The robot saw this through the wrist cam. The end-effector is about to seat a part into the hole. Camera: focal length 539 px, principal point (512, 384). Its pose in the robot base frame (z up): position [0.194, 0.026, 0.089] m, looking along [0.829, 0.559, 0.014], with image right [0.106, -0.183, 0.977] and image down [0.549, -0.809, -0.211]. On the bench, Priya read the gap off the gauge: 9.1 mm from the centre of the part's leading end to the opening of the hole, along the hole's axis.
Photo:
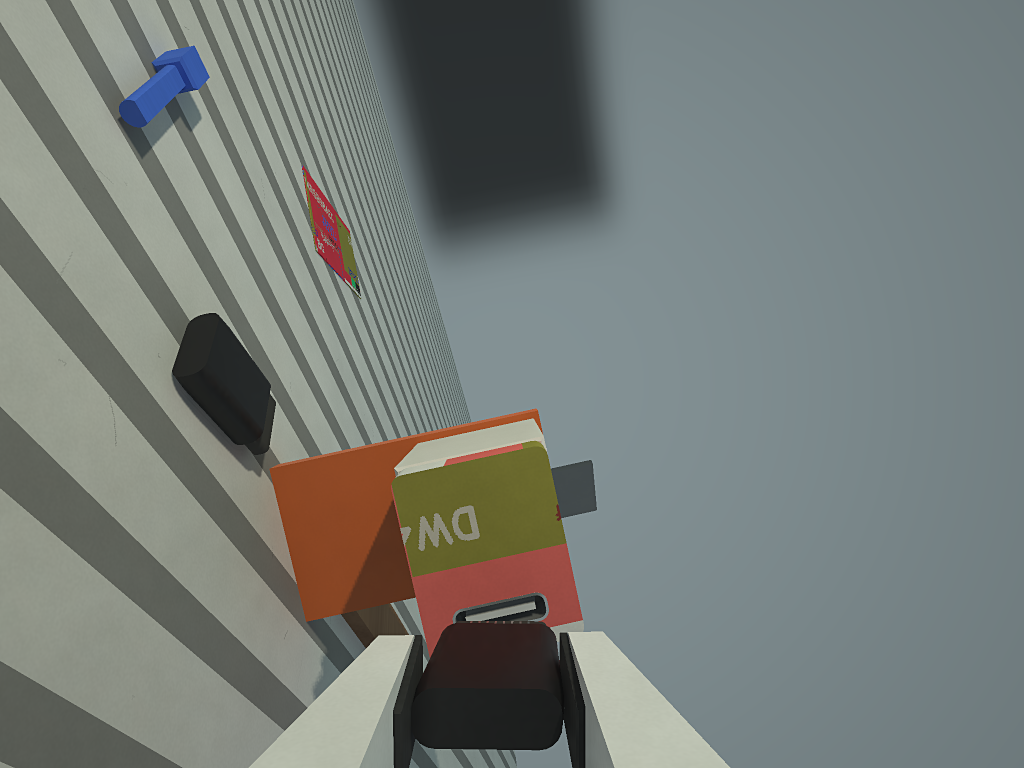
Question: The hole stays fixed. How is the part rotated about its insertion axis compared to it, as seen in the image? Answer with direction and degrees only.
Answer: clockwise 11.8 degrees
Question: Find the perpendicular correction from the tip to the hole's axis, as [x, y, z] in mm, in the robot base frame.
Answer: [0.0, 0.0, 0.2]
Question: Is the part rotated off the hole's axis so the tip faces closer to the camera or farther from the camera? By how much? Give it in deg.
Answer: 8.9° farther
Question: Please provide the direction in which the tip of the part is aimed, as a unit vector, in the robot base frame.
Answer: [0.89, 0.46, 0.03]
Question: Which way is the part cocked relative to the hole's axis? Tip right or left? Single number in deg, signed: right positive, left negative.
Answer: 3.3
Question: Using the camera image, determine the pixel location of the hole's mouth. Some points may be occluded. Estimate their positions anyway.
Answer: (500, 614)
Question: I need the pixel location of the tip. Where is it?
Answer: (500, 632)
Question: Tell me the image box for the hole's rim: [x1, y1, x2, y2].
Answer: [456, 595, 545, 634]
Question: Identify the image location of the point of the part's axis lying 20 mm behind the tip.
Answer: (494, 666)
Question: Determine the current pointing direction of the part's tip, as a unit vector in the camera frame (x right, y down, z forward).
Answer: [0.03, 0.11, 0.99]
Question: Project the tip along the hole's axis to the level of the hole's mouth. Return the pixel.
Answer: (500, 615)
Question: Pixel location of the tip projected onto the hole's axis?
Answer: (501, 632)
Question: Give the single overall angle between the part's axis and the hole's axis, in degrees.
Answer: 9.5
